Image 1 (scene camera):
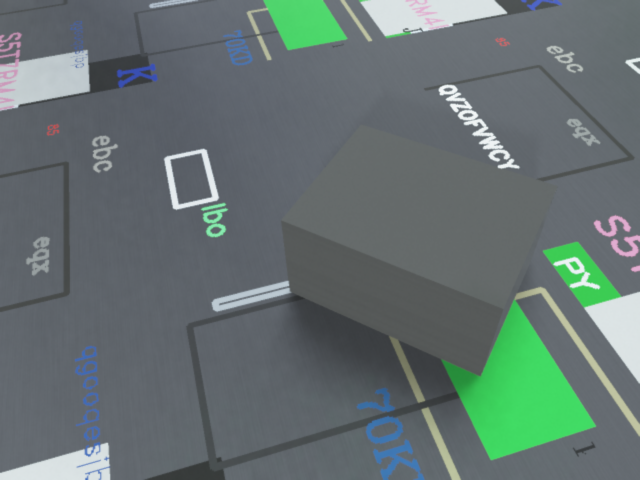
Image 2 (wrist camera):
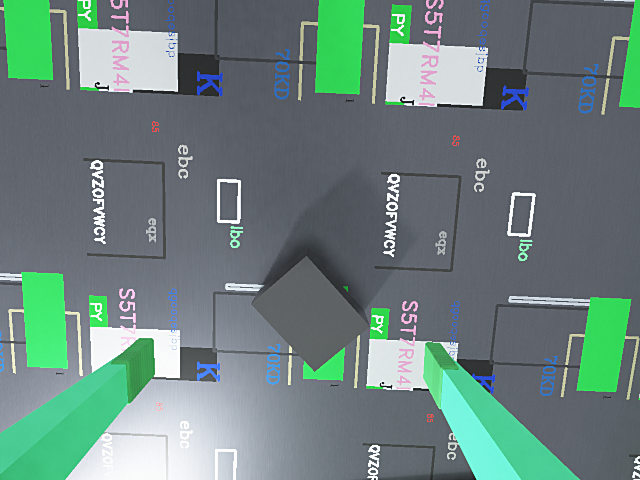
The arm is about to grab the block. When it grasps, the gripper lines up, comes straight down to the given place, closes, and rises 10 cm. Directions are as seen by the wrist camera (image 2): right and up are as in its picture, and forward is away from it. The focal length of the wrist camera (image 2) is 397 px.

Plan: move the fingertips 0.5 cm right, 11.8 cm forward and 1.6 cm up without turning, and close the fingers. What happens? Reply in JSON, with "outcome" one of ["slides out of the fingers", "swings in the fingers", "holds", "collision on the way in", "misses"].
{"outcome": "slides out of the fingers"}

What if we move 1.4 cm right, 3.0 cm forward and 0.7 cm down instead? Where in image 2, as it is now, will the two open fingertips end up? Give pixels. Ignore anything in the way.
[216, 351] and [438, 354]

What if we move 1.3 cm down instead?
[155, 394] and [423, 398]

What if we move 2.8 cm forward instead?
[182, 337] and [406, 340]
